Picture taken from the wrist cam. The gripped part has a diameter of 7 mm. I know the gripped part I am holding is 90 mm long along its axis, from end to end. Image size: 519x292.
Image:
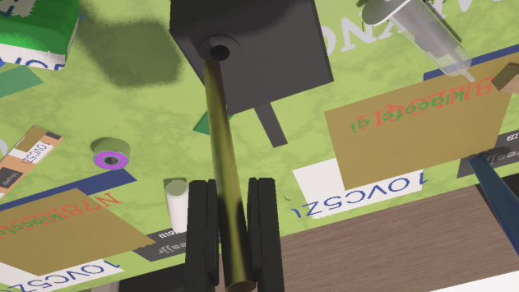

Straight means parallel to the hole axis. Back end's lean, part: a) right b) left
a
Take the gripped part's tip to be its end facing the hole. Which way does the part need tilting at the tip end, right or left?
Right
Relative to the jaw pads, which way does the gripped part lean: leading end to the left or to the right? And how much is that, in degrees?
left, 6 deg
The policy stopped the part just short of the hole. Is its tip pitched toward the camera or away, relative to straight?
Its tip is pitched away from the camera.
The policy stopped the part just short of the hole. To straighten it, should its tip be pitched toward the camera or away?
Its tip should be pitched toward the camera.
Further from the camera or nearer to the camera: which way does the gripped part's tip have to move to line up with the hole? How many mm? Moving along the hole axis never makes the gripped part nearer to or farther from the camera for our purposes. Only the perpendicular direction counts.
nearer, 2 mm
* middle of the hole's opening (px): (219, 53)
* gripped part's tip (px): (211, 66)
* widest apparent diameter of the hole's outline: 21 px
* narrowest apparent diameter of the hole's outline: 16 px
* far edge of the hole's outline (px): (220, 61)
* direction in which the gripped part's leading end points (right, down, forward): [-0.18, -0.63, 0.75]
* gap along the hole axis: 6 mm
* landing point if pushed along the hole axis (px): (210, 56)
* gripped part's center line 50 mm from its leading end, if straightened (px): (219, 168)
